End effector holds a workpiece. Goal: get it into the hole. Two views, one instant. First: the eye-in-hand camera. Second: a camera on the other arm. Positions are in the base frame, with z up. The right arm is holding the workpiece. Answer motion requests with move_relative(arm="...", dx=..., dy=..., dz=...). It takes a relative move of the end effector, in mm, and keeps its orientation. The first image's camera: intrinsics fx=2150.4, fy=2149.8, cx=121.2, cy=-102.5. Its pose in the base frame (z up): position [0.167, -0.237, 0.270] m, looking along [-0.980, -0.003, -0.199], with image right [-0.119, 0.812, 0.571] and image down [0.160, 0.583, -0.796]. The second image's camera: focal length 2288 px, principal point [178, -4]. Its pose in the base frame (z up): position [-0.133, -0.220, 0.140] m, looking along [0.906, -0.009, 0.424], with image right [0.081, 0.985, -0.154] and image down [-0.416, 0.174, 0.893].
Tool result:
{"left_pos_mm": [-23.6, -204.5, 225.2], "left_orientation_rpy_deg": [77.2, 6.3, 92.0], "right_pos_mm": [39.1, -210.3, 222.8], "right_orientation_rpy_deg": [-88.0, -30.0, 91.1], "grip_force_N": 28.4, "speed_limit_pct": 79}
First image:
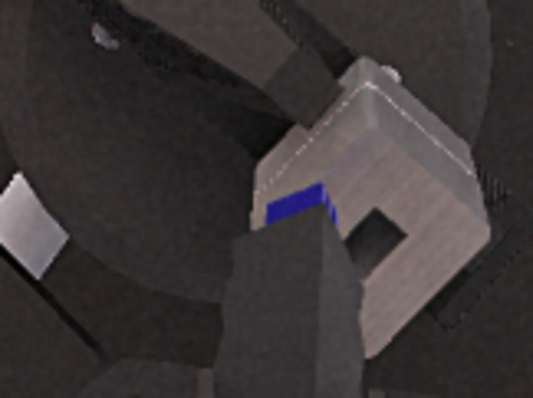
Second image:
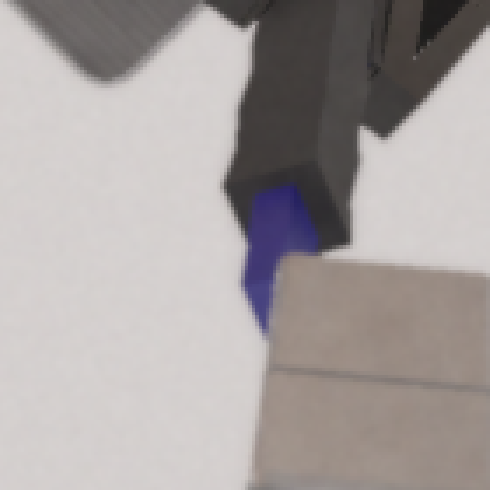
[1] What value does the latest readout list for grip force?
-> 28.4 N

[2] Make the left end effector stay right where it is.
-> move_relative(arm="left", dx=0.0, dy=0.0, dz=0.0)

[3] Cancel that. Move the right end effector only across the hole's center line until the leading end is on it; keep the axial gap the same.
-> move_relative(arm="right", dx=-0.3, dy=7.3, dz=-0.6)
